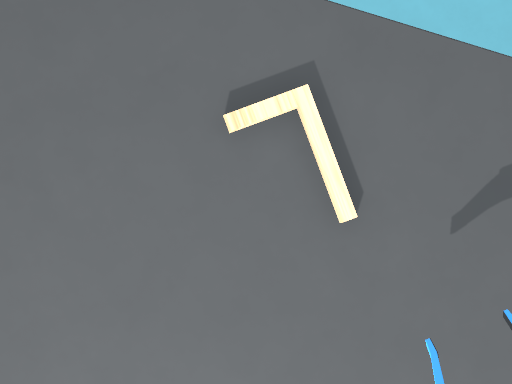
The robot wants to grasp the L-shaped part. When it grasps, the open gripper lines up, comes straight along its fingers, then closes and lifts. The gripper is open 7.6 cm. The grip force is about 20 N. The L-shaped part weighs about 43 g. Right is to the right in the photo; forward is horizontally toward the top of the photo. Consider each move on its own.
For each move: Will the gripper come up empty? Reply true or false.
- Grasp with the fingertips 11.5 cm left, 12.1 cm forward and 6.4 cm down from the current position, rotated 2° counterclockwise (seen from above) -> false
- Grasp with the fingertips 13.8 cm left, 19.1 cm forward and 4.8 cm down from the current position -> true
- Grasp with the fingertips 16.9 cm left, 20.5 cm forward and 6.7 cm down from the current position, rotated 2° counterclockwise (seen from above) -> false
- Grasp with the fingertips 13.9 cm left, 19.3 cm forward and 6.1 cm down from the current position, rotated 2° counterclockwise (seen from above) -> false
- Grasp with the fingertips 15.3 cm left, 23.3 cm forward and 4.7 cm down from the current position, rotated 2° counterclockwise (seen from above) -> true
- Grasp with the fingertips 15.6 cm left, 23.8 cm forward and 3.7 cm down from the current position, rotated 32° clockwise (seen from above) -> true
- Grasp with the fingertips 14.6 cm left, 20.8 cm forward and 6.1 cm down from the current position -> false
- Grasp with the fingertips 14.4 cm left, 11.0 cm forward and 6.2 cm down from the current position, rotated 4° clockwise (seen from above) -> true
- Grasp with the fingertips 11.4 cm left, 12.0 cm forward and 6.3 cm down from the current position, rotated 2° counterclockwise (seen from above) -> false
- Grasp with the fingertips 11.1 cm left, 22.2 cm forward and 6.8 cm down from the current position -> true
